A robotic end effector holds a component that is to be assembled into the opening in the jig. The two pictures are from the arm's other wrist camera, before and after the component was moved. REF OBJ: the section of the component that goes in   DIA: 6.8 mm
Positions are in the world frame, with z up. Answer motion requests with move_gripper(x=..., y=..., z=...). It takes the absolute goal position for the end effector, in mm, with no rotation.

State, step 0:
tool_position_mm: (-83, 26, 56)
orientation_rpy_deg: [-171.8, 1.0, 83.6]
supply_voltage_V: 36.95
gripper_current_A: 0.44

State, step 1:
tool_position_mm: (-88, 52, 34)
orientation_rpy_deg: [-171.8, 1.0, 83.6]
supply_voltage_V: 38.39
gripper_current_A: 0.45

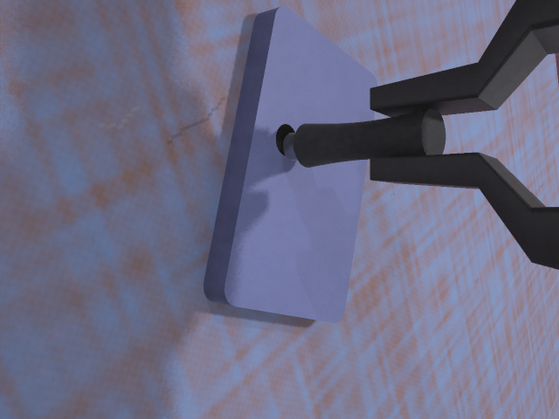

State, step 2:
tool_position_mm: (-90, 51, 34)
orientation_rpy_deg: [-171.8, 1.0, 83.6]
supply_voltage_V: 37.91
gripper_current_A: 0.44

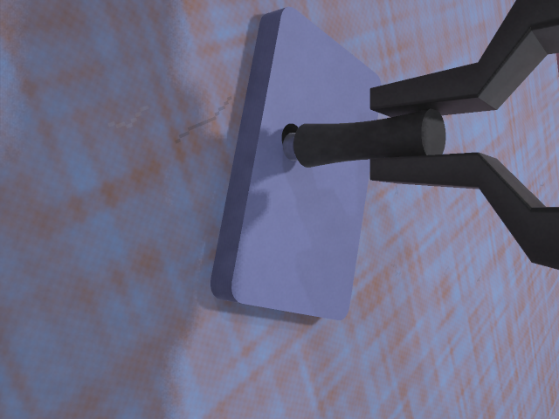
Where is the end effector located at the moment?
(-90, 51, 34)
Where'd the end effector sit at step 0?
(-83, 26, 56)
